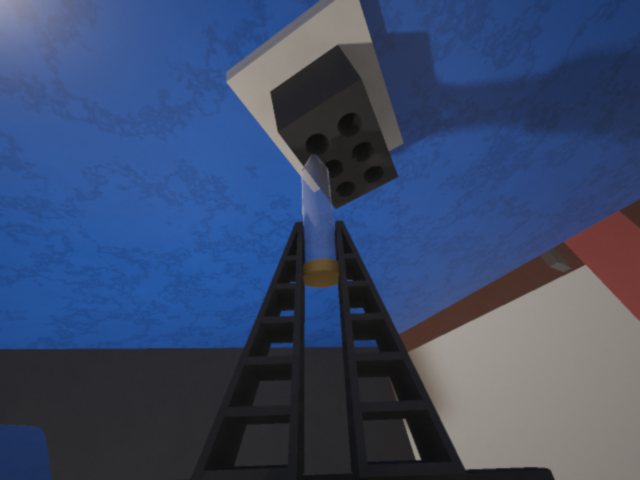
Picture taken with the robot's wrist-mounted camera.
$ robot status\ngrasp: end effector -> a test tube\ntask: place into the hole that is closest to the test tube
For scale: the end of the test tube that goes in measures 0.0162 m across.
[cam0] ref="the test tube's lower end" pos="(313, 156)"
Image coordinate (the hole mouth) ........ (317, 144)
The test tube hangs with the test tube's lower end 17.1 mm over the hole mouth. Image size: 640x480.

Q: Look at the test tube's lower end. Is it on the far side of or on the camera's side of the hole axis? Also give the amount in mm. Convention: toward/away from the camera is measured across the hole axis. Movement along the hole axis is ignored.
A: 4.4 mm to the camera's side

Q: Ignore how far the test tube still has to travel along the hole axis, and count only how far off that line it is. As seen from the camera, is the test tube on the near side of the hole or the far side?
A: near

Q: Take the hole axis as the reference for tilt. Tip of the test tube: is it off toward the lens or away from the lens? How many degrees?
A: Toward the lens, 3°

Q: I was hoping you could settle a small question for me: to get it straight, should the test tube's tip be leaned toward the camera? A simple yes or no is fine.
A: No

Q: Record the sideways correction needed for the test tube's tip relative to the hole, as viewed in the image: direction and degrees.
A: Left, 9°

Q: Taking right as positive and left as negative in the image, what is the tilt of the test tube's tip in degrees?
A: 9°

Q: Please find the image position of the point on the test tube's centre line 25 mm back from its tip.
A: (315, 185)

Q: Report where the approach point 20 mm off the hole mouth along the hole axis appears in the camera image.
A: (323, 162)

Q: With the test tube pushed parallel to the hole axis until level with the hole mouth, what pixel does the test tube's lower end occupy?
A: (309, 141)

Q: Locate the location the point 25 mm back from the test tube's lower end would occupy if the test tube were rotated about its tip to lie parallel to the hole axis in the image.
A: (321, 182)

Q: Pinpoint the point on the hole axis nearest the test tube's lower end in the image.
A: (322, 159)

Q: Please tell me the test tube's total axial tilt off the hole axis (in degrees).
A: 9
